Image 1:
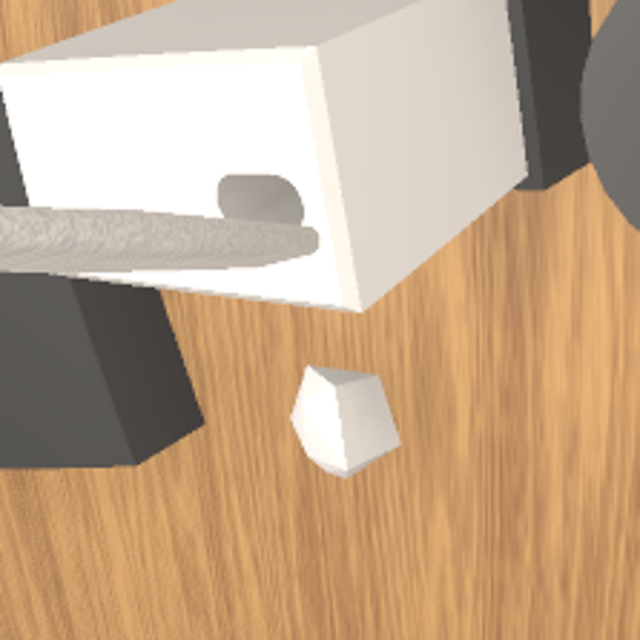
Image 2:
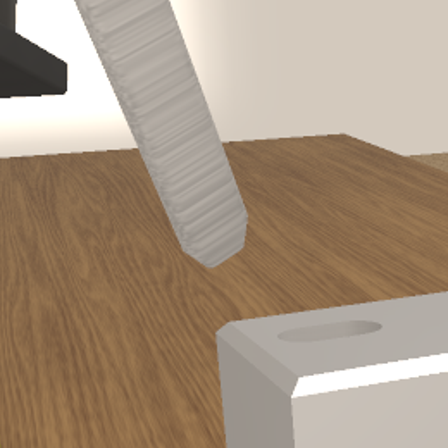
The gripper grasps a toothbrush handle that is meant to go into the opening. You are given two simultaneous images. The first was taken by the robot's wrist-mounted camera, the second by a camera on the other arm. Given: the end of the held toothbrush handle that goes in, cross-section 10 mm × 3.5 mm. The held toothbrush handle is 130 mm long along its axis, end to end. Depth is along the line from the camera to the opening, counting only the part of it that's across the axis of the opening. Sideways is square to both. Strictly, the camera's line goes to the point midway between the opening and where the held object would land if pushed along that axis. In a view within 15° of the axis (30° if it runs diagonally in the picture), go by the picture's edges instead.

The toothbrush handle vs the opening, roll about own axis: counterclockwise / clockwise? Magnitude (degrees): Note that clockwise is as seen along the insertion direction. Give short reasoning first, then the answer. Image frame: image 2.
Across its leading end, its midline runs from (206, 266) to (242, 243)
Matched to the opening, that would run from (204, 264) to (244, 245)
So it's rolled about 14° counterclockwise
So: 14 degrees counterclockwise
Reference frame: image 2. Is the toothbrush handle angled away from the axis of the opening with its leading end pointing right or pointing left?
right
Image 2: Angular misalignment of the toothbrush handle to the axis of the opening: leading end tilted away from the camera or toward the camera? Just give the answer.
away
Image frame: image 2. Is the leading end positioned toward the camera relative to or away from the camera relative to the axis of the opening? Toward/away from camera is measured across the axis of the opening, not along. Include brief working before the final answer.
Image 2: leading end at (224, 254), opening at (330, 331)
Image 1: leading end at (290, 247), opening at (258, 203)
Let g be the gap along the axis, d the offset away from image 2's camera, and s the offset to the right in image 2
s ≈ -13.6 mm
In image 2 it looks 11.0 mm out along the axis: 0.97 g + 0.24 d + 0.01 s = 11.0
In image 1 it looks 6.6 mm across the axis (down is positive): 0.74 d - 0.68 s = 6.6
Solving: g = 12.4 mm, d = -3.6 mm
So: toward
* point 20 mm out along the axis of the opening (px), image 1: (165, 259)
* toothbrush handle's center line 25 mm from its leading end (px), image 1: (219, 245)
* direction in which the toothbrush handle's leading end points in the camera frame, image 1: [0.27, 0.04, 0.96]
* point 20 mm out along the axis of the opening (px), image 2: (321, 188)
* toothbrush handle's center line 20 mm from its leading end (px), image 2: (173, 127)
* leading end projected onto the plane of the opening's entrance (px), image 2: (232, 344)
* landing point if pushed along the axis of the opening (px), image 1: (344, 211)
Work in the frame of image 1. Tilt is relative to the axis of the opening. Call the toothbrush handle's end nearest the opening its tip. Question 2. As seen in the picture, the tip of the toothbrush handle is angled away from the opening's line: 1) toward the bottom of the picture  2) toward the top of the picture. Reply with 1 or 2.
1
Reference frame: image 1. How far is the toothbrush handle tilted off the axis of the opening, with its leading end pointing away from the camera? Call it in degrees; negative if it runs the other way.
29
